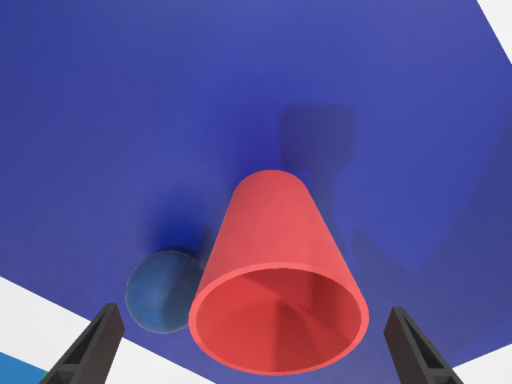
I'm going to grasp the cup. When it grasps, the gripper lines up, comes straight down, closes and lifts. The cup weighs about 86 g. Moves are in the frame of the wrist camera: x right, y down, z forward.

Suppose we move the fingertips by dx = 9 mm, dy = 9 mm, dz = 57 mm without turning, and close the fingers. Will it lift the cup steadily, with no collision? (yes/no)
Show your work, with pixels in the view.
Open fingertips: (178, 292) and (362, 295)
Their height above the table: 79 mm
Way in: clear.
The fingers overlap it by 28 mm from their tips.
Width at the pads: 85 mm
Once gripped, the pads press on it head-on.
Weight: about 86 g
Center of mass: (273, 249), 9 mm horizontally from the middle of where it's gripped
The pads can hold that.
Answer: yes

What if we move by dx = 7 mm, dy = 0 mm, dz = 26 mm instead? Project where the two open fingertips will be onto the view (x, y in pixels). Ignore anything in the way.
(159, 295) and (380, 298)

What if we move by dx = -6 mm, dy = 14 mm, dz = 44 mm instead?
(145, 310) and (343, 312)

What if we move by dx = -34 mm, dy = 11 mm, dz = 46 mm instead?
(94, 303) and (290, 305)

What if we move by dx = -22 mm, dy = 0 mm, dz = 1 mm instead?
(66, 315) and (331, 318)

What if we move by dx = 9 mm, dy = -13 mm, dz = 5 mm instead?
(148, 282) and (405, 285)

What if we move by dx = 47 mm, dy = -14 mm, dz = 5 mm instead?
(239, 277) and (496, 281)

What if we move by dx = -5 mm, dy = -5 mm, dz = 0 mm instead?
(107, 304) and (374, 307)

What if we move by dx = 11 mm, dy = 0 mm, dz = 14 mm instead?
(158, 304) and (399, 307)
